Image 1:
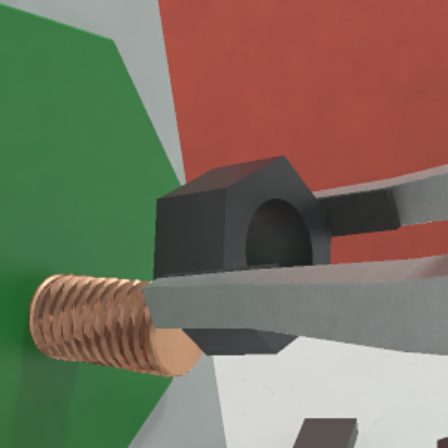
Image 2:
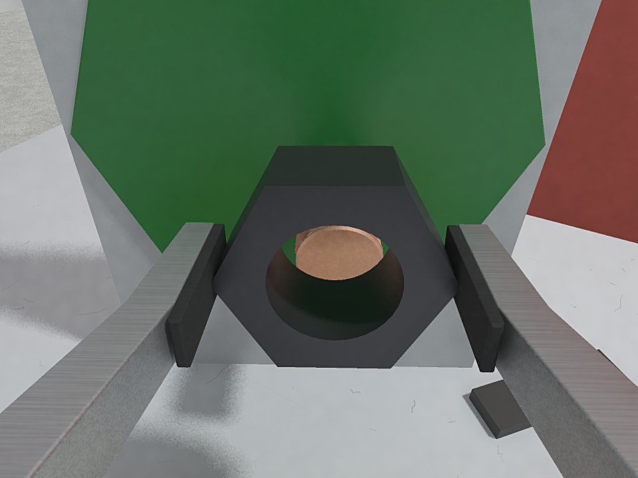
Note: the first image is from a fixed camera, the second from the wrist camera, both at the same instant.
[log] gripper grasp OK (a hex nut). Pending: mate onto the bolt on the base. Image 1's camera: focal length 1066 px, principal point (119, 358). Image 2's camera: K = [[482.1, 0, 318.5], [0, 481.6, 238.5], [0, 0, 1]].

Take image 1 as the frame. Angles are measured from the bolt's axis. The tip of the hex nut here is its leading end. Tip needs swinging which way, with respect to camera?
Toward the camera.
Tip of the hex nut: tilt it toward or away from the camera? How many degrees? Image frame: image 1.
Toward, 6°
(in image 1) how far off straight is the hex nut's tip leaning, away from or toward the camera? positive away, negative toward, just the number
+6°
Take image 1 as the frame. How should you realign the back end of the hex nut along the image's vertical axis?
Tilt it down
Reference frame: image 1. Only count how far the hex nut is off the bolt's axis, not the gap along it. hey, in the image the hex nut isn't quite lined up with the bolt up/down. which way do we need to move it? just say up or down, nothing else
down
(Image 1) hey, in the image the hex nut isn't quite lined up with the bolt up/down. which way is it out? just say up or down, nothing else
up
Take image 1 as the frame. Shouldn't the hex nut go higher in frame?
No
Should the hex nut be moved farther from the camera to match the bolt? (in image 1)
Yes
